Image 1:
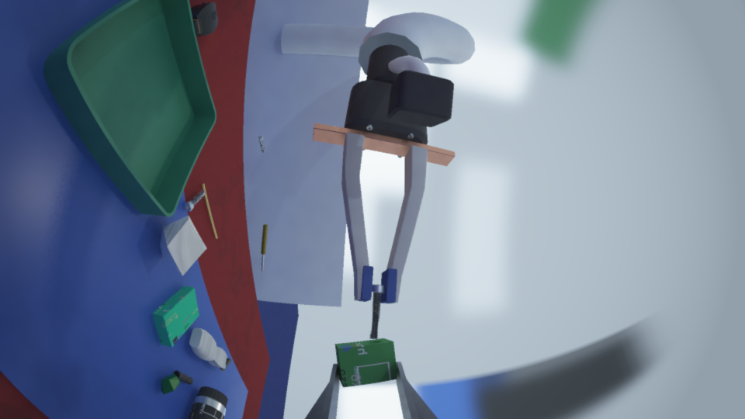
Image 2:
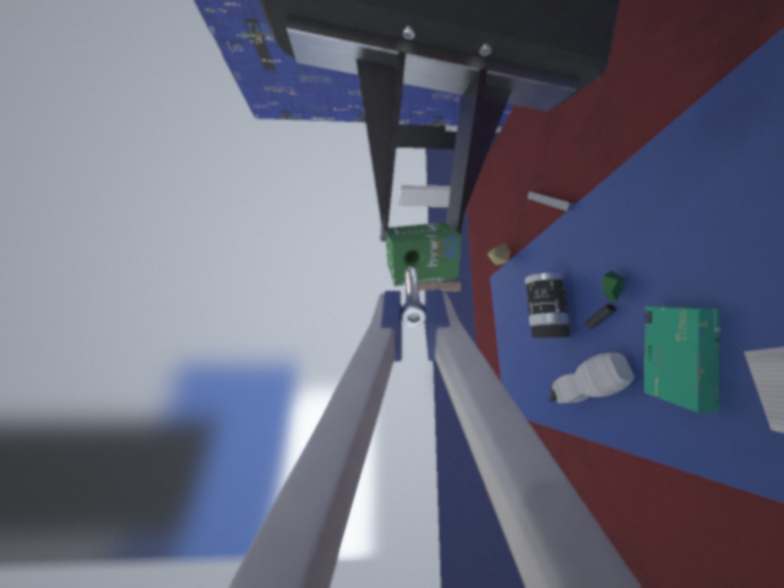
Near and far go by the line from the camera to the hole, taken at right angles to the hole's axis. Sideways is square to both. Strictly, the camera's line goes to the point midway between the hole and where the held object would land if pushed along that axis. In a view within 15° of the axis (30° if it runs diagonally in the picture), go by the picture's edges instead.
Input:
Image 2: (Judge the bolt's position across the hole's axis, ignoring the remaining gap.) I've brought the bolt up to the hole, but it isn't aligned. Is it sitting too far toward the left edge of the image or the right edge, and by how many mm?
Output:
The left edge, 4 mm
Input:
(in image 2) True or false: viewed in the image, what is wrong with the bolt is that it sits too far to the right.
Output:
False
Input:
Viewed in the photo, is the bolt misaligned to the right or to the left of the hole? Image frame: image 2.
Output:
Left
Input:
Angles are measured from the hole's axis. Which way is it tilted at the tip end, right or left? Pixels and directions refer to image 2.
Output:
right
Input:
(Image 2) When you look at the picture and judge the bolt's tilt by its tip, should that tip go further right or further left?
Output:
The tip should go further left.
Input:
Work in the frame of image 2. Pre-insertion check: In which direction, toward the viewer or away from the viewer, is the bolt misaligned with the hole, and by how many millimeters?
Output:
Away from the viewer, 5 mm
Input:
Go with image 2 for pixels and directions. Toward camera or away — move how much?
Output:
5 mm toward the camera.
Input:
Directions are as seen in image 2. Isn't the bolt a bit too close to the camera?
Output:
No
